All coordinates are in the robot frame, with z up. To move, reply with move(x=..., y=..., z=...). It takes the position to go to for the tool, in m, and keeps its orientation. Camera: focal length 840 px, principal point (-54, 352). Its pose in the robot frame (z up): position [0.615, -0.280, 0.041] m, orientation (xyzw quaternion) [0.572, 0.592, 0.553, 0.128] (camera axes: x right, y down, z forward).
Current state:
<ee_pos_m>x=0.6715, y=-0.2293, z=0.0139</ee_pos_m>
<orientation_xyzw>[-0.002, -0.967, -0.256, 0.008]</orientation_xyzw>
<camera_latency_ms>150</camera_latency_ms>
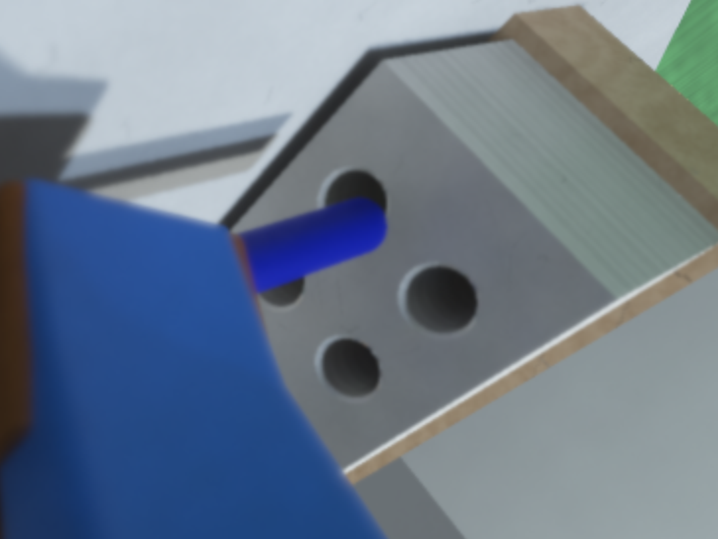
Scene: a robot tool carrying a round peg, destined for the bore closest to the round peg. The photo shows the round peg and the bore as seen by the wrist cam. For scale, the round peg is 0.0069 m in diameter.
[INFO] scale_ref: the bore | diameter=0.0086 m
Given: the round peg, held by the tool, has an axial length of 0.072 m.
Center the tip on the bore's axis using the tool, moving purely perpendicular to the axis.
move(x=0.6733, y=-0.2293, z=0.0099)
